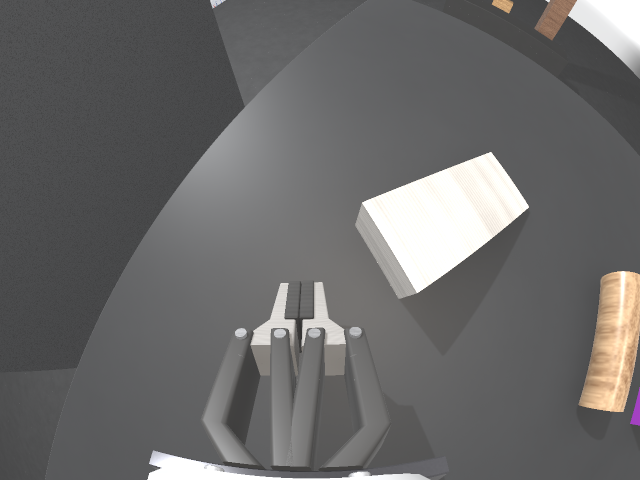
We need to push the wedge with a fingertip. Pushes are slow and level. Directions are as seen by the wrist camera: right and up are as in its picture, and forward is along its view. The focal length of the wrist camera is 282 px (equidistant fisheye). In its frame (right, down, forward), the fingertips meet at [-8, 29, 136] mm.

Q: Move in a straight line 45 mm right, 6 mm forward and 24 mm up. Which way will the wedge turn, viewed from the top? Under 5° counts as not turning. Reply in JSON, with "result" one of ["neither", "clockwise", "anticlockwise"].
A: {"result": "neither"}

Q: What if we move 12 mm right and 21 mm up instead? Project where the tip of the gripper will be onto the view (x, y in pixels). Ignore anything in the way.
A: [328, 256]

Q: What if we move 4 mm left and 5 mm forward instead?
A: [295, 297]

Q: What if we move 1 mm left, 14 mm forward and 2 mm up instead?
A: [302, 290]

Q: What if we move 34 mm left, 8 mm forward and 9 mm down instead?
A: [241, 310]
